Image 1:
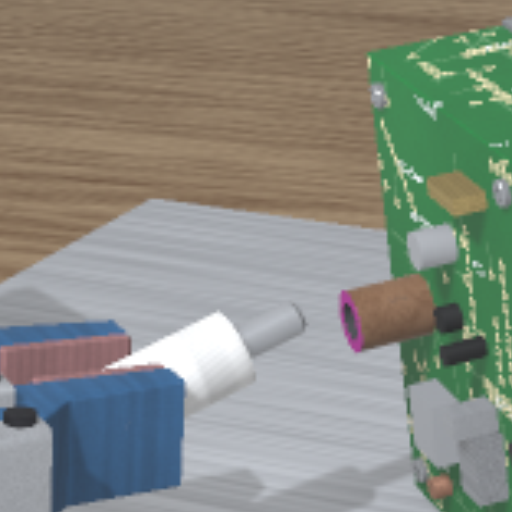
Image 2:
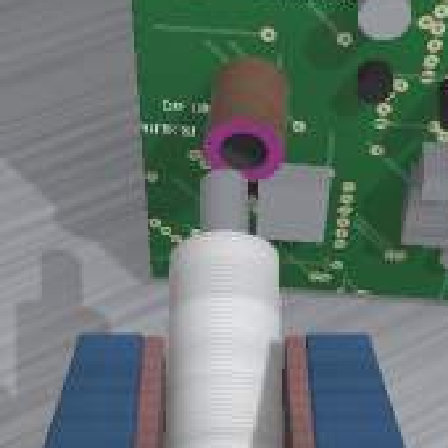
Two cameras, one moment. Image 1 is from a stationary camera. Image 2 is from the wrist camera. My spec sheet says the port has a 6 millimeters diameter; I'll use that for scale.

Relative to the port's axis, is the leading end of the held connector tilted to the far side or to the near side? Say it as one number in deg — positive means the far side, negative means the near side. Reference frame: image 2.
-12

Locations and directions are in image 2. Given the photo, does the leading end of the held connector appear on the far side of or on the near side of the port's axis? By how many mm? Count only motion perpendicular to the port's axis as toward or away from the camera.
2.2 mm to the near side

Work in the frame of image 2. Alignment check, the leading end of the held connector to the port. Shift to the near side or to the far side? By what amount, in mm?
2.2 mm to the far side

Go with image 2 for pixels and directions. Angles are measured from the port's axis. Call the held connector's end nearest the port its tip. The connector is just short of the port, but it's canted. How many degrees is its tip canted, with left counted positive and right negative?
+6°

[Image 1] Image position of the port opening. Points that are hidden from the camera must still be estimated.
(350, 321)

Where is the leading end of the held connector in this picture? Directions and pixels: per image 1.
(299, 314)

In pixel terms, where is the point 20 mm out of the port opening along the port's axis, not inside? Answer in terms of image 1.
(223, 352)

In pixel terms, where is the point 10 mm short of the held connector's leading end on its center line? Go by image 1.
(241, 344)

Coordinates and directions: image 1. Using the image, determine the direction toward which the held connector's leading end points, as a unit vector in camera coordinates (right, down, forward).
[0.78, -0.43, 0.45]

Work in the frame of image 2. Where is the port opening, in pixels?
(243, 151)

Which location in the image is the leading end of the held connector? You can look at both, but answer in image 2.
(224, 177)

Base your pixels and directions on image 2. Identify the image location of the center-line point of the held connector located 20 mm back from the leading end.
(224, 332)

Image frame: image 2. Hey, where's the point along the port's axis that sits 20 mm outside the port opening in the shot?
(228, 274)

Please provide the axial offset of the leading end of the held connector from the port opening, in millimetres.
7.3

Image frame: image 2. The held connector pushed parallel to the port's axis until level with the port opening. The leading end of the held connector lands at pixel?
(229, 135)

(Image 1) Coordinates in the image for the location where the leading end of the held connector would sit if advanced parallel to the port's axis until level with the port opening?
(345, 304)
